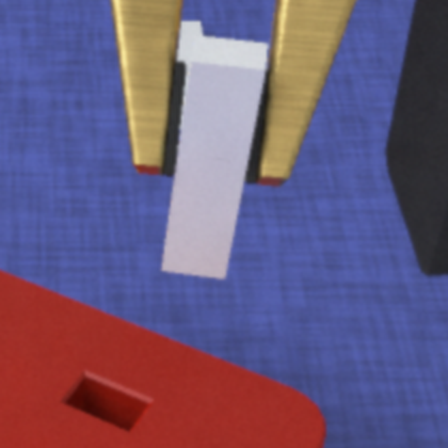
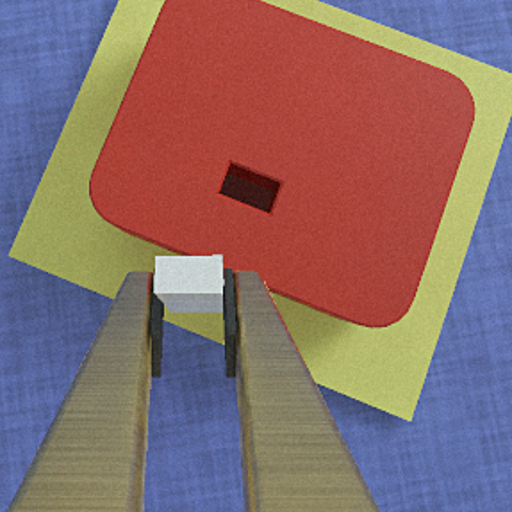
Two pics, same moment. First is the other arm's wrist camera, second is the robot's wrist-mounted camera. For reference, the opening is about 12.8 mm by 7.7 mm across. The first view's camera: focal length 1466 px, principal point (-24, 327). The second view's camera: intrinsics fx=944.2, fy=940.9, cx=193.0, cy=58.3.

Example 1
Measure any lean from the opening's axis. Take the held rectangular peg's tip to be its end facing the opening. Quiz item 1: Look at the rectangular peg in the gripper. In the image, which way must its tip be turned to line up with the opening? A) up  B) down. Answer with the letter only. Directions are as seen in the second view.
A
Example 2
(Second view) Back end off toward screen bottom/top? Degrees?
Toward screen top, 6°
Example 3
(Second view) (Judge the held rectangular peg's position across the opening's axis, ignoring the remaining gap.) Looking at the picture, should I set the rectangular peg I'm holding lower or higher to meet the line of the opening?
higher
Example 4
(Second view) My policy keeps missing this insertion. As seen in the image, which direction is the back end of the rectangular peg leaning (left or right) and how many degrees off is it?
Left, 2 degrees
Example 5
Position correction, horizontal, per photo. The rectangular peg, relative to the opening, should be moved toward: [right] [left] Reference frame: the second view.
Right
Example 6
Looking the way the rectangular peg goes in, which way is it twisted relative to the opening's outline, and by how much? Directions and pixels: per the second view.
Counterclockwise, 22°
